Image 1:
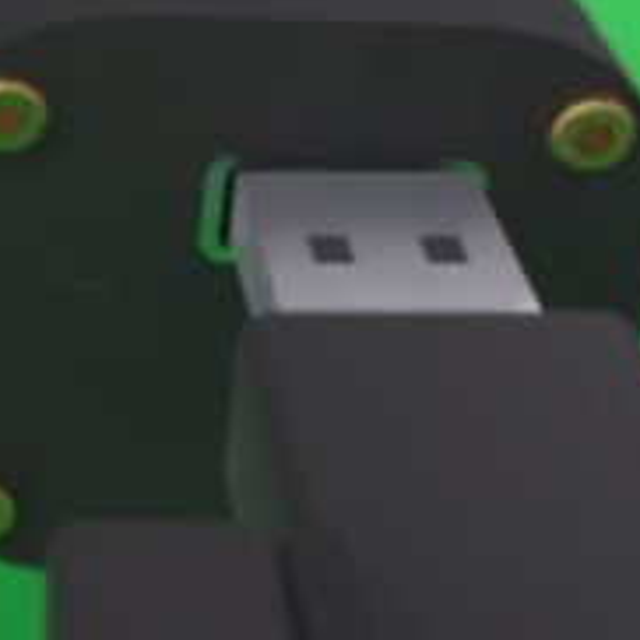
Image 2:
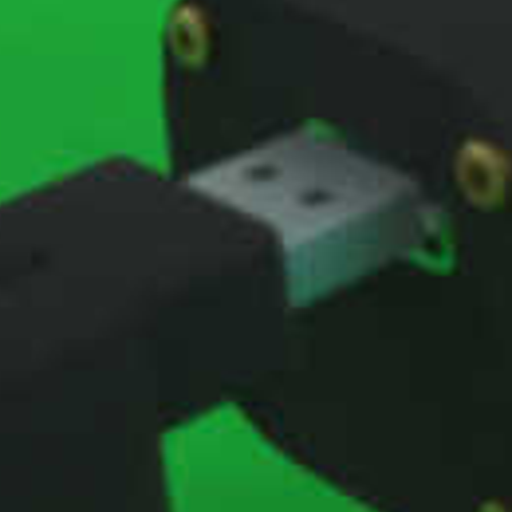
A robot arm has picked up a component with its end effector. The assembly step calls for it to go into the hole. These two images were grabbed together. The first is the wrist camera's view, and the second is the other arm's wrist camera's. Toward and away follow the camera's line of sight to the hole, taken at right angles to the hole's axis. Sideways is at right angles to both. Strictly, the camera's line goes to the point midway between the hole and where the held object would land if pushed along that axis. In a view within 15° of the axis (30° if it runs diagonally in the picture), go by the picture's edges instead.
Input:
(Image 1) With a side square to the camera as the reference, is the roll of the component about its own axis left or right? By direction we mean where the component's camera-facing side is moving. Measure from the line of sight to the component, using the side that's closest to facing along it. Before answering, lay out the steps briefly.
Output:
Across its tip, its midline runs from x=232, y=205 to x=470, y=206
Square to the camera, that would run from x=237, y=241 to x=466, y=169
So it's rolled about 22° right
Final answer: Right
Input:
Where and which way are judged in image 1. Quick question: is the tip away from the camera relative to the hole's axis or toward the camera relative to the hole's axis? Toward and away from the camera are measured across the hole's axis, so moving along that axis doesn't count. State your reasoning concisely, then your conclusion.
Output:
Image 1: tip at x=351, y=206, hole at x=341, y=211
Image 2: tip at x=364, y=185, hole at x=377, y=195
Let g be the gap along the axis, d the offset away from image 1's camera, and s the offset to the right in image 1
s ≈ 0.5 mm
In image 1 it looks -0.1 mm out along the axis: 0.67 g + 0.75 d = -0.1
In image 2 it looks -0.9 mm across the axis (down is positive): 0.99 d + 0.17 s = -0.9
Solving: g = 1.0 mm, d = -1.0 mm
Final answer: Toward
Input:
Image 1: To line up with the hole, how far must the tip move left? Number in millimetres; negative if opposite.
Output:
0.5
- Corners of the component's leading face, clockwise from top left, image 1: x=235, y=169, x=475, y=169, x=465, y=242, x=229, y=241
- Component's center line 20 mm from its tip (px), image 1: x=481, y=551
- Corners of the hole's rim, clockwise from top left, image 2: x=313, y=131, x=439, y=192, x=443, y=262, x=319, y=198
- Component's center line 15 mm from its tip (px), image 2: x=168, y=275
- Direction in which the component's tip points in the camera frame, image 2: [0.68, -0.31, 0.67]
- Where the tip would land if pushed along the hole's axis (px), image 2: x=377, y=179
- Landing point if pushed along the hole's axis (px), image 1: x=346, y=192
